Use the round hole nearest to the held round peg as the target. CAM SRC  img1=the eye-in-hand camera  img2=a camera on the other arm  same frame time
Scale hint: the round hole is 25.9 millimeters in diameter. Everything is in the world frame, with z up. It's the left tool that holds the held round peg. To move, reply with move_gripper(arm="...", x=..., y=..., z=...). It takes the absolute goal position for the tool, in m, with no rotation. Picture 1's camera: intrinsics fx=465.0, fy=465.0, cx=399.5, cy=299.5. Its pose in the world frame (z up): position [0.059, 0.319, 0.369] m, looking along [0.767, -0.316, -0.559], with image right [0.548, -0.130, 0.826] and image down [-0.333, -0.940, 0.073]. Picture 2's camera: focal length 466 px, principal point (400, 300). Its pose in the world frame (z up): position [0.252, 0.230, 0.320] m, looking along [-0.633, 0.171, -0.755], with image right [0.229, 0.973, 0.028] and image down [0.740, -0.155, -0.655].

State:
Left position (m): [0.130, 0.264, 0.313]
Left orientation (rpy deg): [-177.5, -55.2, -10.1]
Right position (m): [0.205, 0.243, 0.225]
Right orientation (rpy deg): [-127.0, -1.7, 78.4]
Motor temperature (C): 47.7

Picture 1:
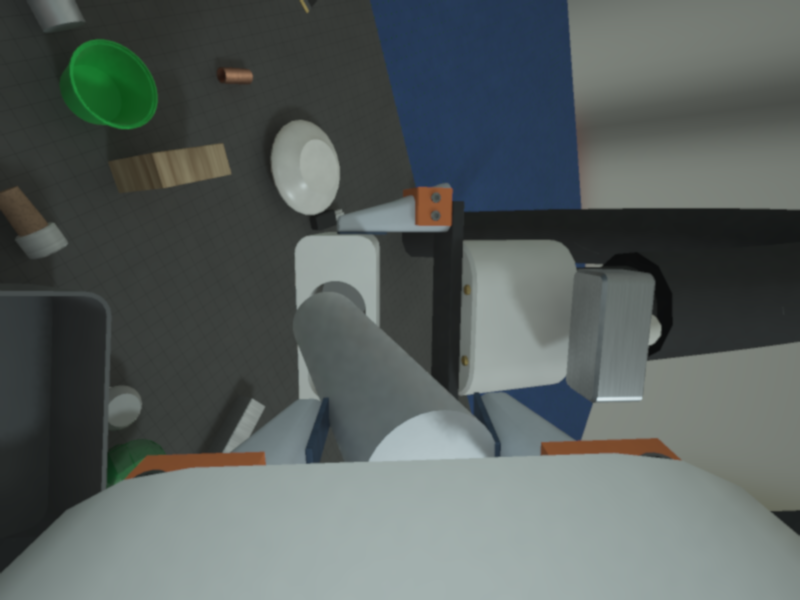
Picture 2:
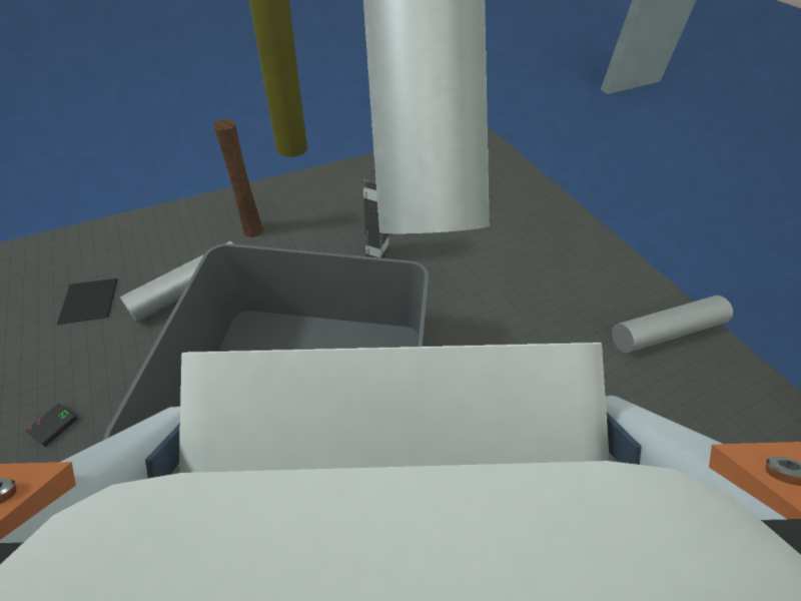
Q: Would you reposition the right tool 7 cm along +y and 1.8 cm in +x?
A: move_gripper(arm="right", x=0.223, y=0.313, z=0.225)

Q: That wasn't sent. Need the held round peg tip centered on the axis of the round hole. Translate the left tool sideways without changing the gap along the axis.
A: move_gripper(arm="left", x=0.130, y=0.264, z=0.313)
